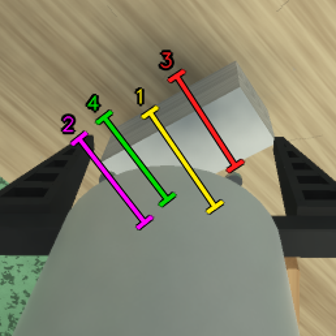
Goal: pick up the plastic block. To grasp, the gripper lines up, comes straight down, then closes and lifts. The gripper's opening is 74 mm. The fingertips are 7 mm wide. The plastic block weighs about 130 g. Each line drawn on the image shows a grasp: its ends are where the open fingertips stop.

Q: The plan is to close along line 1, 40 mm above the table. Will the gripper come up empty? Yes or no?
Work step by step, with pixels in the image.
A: Open fingertips: [149, 112] and [214, 206]
Way in: clear.
Between the pads: nothing. They close 3 mm short of it.
Answer: Yes
